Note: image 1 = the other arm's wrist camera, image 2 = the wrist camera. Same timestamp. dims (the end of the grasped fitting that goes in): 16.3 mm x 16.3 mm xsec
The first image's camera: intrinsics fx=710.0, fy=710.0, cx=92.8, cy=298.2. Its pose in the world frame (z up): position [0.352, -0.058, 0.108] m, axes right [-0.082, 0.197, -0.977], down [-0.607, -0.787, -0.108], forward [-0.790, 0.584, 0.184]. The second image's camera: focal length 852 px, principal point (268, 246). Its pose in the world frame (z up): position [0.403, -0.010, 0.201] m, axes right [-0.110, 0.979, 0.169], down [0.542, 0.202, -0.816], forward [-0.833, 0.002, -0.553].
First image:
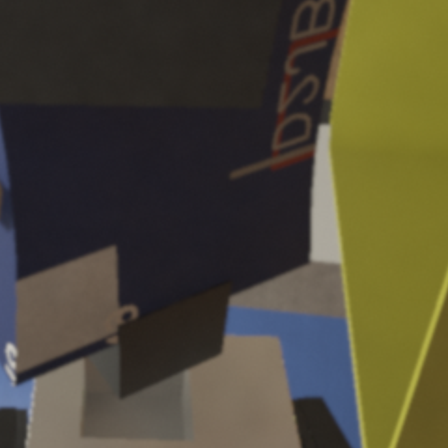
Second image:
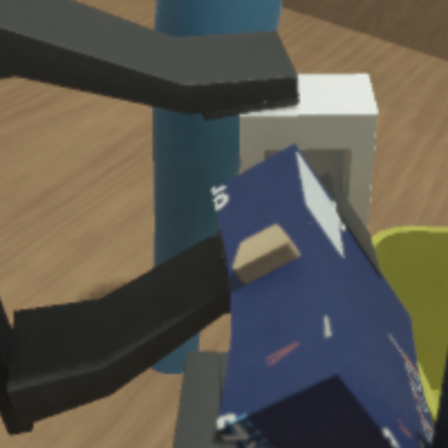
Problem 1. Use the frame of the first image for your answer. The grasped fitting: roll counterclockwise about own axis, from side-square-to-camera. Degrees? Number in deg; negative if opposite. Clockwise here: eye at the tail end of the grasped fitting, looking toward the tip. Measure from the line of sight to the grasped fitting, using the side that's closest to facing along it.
32
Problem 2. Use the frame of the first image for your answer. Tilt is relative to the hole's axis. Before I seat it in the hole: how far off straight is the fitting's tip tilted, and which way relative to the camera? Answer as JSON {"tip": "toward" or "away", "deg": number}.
{"tip": "toward", "deg": 2}
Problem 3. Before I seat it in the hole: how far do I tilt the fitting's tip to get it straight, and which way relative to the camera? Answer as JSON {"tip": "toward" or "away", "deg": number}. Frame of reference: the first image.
{"tip": "away", "deg": 2}
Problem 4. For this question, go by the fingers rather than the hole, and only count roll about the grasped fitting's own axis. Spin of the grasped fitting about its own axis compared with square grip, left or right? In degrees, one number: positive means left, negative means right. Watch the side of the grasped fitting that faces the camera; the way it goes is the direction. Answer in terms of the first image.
-31
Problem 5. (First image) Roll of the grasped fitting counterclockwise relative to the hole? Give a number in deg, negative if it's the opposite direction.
31
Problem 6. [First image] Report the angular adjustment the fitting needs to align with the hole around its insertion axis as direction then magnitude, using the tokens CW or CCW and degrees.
CW 31
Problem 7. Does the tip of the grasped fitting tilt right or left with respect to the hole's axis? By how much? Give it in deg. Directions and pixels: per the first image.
2° right
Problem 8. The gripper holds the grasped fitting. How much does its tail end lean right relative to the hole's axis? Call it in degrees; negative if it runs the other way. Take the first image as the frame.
-2
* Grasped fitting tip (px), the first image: (140, 341)
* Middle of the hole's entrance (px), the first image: (136, 393)
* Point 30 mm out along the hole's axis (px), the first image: (146, 244)
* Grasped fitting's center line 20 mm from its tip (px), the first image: (143, 228)
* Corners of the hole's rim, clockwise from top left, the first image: (84, 351), (187, 353), (194, 441), (79, 437)
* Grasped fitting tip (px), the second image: (311, 221)
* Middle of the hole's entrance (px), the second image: (307, 186)
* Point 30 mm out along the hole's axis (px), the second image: (317, 284)
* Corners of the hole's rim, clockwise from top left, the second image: (264, 150), (351, 148), (347, 219), (264, 221)
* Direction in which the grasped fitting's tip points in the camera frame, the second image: [-0.06, -0.58, 0.81]
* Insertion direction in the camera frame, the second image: [-0.02, -0.61, 0.79]
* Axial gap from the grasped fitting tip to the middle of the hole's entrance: 12 mm
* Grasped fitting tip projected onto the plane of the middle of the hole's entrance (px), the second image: (307, 186)
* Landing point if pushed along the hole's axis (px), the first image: (136, 393)
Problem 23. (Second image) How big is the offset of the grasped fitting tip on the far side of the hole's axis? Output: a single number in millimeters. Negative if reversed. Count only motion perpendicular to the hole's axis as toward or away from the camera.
0
